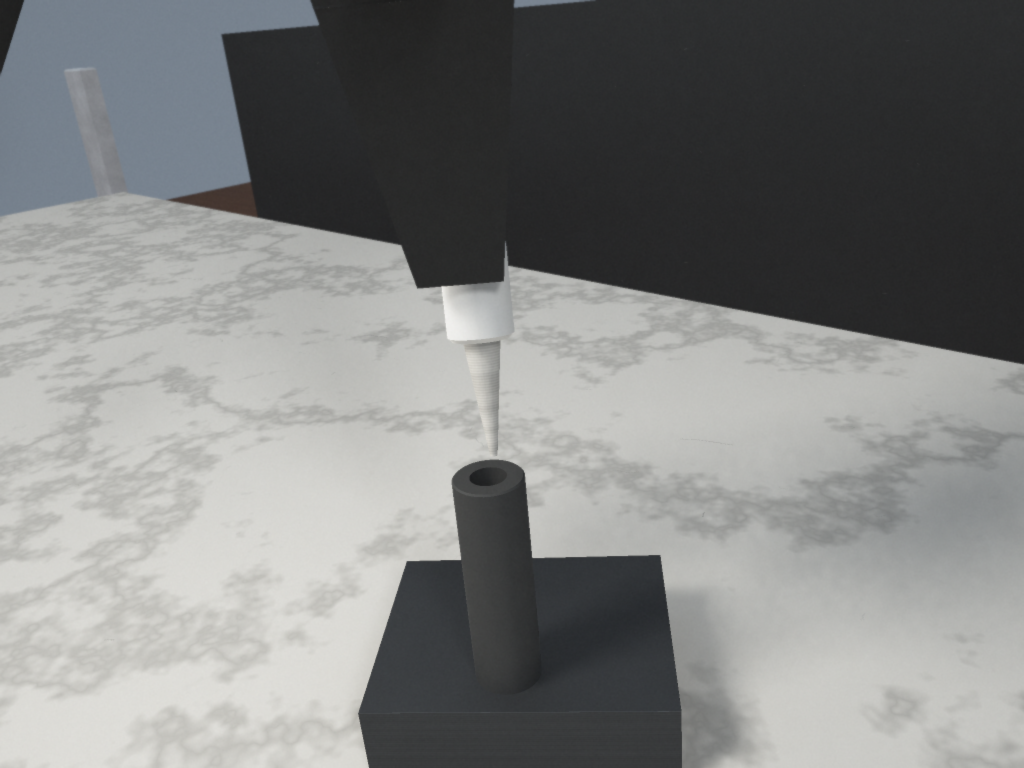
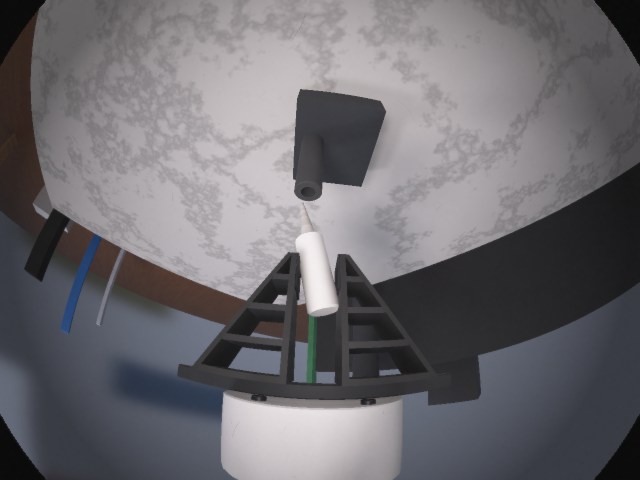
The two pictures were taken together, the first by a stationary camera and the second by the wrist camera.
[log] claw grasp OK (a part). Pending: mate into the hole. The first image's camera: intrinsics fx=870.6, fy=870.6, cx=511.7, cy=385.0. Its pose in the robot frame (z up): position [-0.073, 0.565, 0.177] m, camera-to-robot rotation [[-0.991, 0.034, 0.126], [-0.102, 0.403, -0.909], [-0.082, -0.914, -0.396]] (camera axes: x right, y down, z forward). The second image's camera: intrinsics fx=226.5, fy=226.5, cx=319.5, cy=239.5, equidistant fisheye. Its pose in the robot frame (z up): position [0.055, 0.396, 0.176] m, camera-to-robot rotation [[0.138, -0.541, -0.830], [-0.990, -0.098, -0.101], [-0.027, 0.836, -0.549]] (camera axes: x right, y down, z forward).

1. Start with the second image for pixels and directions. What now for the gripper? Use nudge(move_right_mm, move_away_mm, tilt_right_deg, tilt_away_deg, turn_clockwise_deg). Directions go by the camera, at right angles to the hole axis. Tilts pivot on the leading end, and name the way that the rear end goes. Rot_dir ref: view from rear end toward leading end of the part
nudge(3.0, -2.3, -12, 2, 0)
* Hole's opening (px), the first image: (488, 476)
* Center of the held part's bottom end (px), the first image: (493, 455)
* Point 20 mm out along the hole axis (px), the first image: (479, 397)
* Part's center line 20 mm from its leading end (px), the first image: (484, 367)
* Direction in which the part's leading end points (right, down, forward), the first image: [0.10, 0.98, 0.19]
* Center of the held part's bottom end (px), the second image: (301, 202)
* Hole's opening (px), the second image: (308, 192)
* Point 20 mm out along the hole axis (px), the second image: (305, 217)
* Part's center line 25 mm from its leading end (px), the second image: (308, 237)
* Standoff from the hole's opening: 7.0 mm
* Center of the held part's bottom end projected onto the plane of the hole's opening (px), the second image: (302, 194)
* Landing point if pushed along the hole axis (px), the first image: (496, 482)
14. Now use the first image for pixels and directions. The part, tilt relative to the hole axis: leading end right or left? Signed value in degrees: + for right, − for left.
+0.1
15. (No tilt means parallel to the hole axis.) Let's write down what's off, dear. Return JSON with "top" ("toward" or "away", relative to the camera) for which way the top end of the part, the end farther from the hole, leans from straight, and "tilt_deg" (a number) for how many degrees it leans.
{"top": "away", "tilt_deg": 12.6}
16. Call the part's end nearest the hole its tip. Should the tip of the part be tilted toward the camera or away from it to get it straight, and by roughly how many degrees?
Away from the camera, 12.6°
